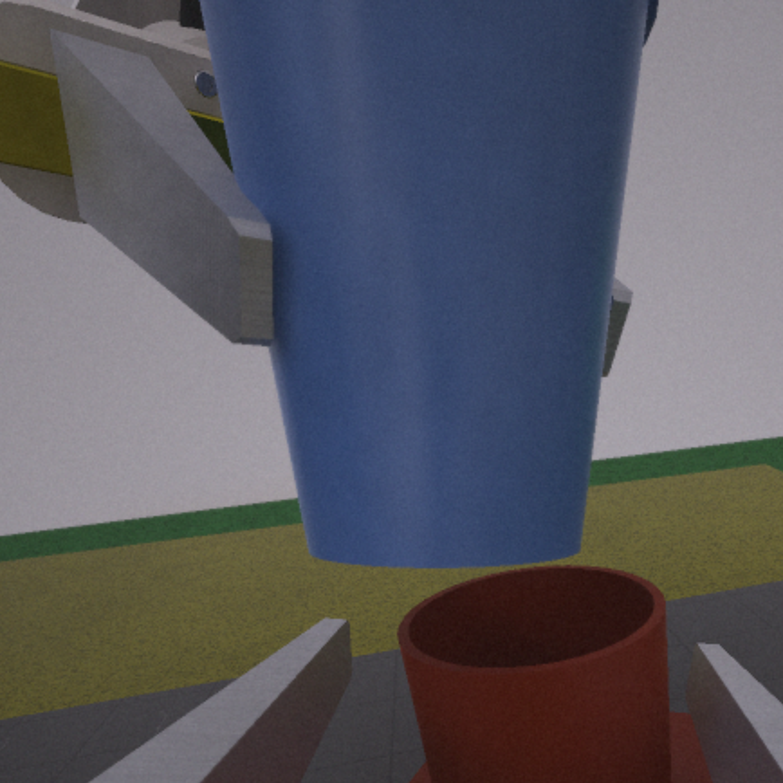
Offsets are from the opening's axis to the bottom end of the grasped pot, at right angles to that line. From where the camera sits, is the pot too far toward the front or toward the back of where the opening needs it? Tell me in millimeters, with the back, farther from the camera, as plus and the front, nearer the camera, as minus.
-7.5 mm
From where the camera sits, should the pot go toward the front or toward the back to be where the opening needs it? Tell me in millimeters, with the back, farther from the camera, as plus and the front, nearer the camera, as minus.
+7.5 mm
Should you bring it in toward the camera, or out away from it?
Out away from it
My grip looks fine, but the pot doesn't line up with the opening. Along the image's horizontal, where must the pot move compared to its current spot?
To the right of it.
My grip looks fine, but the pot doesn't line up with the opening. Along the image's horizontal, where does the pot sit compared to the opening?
To the left of it.
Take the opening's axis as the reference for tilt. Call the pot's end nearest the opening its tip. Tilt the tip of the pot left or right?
Right
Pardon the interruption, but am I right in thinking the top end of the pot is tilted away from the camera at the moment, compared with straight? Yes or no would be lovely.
Yes
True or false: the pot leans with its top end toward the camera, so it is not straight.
False
